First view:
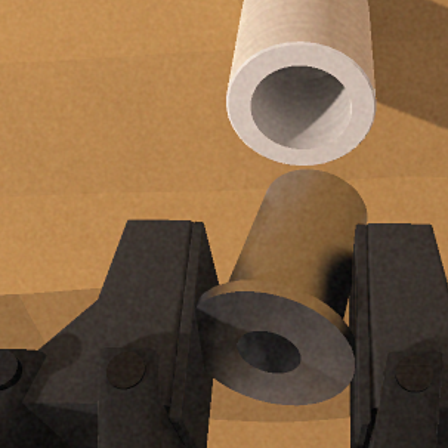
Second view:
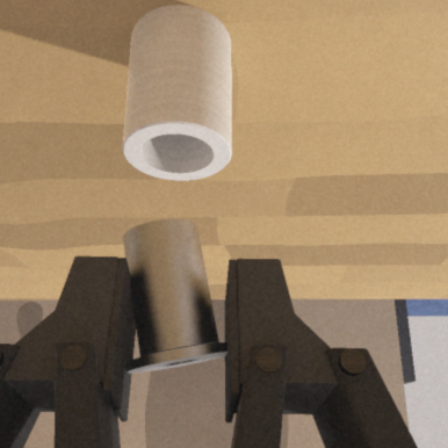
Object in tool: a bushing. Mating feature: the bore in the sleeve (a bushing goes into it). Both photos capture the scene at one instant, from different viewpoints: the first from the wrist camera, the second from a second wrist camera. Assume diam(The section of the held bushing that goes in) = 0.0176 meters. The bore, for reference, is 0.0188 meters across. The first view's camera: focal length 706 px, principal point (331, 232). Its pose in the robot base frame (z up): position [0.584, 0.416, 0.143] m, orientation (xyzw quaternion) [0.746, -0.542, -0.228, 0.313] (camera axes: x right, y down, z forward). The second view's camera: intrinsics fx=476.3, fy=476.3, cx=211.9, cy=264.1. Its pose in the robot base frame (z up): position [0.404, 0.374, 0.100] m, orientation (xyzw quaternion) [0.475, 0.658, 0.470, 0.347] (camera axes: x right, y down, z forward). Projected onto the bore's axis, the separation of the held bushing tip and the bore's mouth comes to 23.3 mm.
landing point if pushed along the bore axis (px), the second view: (164, 146)
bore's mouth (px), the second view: (177, 154)
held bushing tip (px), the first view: (315, 211)
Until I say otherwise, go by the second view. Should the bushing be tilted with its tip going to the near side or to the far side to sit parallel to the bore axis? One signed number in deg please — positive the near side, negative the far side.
-3
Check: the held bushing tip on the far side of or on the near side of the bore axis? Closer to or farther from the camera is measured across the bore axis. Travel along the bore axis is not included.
near side
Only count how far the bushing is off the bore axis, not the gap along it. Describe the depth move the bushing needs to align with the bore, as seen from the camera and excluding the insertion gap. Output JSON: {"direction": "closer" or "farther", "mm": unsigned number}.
{"direction": "farther", "mm": 3.6}
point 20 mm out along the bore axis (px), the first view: (297, 181)
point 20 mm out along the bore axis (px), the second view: (174, 227)
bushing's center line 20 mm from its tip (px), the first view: (286, 298)
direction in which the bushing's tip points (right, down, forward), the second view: [-0.18, -0.95, 0.25]
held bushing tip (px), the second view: (160, 233)
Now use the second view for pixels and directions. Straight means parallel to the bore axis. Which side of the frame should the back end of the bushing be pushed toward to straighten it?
Left
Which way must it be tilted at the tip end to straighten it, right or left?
right
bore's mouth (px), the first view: (301, 109)
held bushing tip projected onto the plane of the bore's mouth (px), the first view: (317, 126)
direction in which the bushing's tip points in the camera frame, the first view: [0.19, -0.65, 0.73]
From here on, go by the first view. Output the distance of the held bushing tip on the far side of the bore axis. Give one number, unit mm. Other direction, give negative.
3.8
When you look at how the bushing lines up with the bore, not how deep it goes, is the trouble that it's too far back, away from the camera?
Yes
